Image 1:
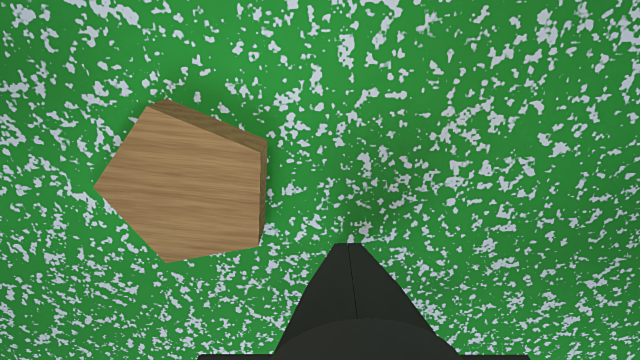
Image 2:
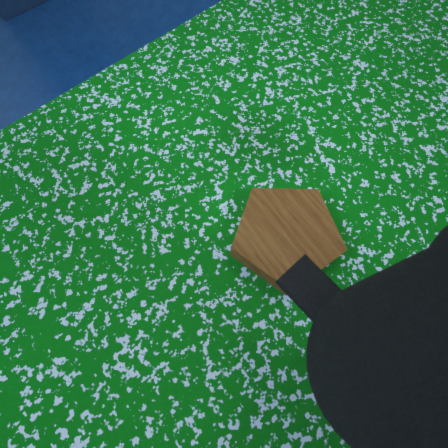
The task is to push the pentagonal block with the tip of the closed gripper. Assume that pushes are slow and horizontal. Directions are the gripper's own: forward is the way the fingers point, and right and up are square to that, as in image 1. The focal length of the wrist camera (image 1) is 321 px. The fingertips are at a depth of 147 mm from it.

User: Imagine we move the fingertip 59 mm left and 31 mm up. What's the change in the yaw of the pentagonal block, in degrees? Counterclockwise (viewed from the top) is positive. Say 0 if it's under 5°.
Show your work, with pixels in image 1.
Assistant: The push goes from (347, 250) to (208, 191).
In image 1, it goes mostly left.
The center of mass is at (193, 187).
The push's line passes through the center of mass.
Pushing left, through the center of mass, slides it with almost no turn.
Answer: 0
